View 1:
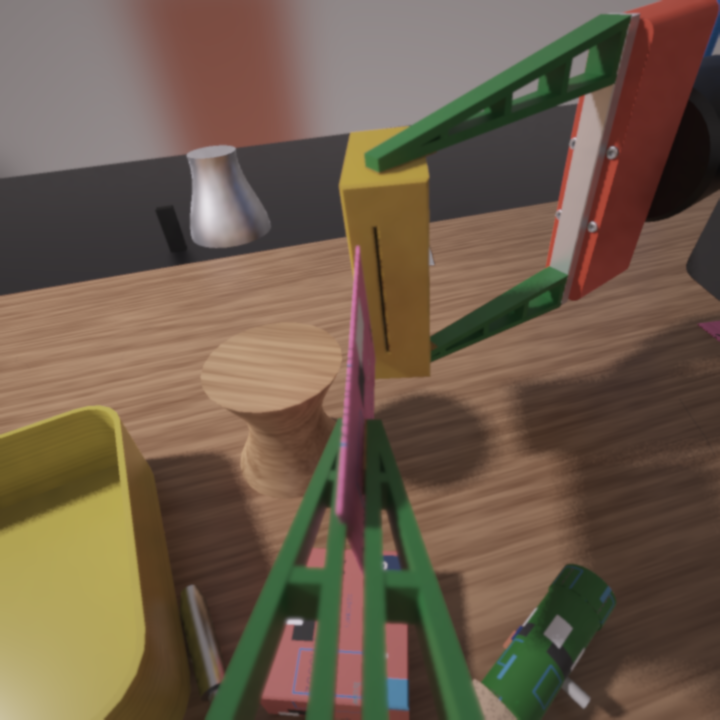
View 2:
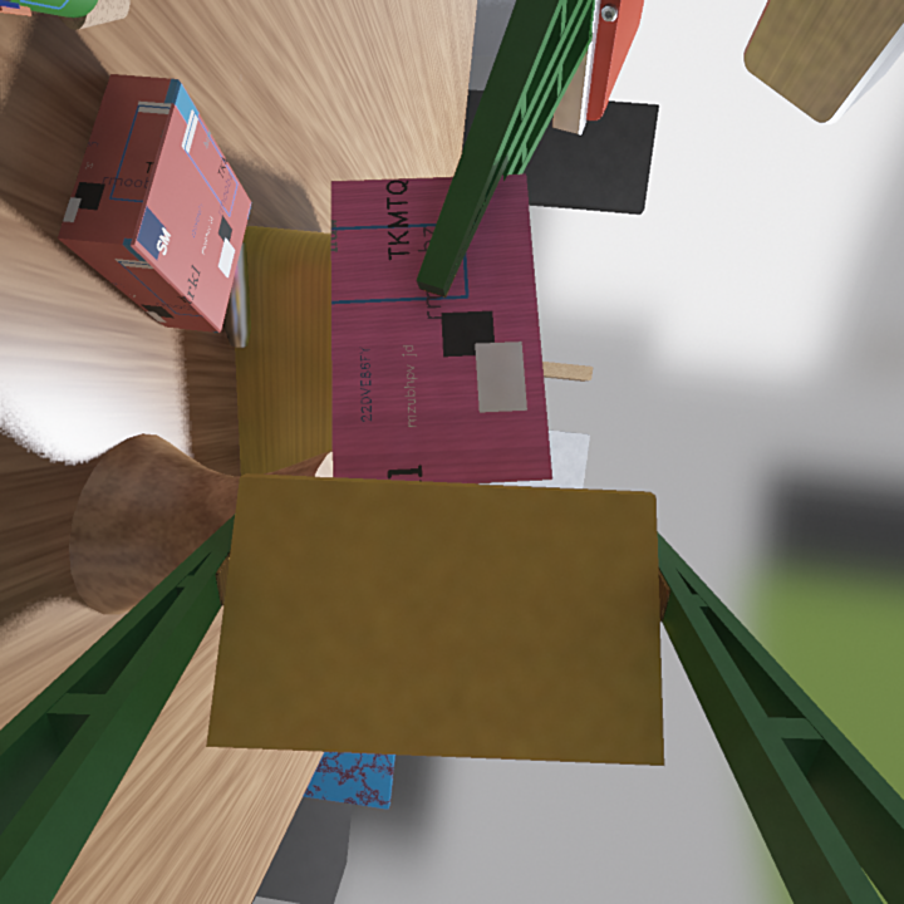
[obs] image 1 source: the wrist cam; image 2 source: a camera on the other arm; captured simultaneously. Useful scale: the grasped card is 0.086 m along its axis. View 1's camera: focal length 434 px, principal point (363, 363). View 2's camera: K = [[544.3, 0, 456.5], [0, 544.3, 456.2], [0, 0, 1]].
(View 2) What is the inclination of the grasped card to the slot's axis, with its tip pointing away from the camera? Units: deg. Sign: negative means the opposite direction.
0

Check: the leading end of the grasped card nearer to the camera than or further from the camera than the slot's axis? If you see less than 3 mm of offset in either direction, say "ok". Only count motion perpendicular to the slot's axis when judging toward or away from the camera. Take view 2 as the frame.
further

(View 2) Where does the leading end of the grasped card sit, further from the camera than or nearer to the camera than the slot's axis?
further

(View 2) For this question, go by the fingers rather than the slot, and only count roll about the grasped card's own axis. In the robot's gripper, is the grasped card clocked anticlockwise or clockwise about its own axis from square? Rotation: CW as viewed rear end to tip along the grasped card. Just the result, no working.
anticlockwise
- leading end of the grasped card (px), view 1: (367, 308)
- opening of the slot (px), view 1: (381, 297)
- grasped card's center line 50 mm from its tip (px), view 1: (362, 426)
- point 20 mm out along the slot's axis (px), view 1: (381, 333)
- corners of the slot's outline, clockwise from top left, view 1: (373, 230), (377, 230), (388, 350), (385, 350)
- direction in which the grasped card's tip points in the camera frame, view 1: [0.03, -0.76, 0.64]
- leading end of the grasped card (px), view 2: (443, 485)
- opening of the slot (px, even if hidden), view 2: (453, 493)
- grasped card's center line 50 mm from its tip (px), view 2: (434, 297)
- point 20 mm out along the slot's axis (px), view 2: (457, 411)
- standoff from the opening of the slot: 2.7 mm
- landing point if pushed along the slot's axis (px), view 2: (442, 496)
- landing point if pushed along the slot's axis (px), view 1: (367, 304)
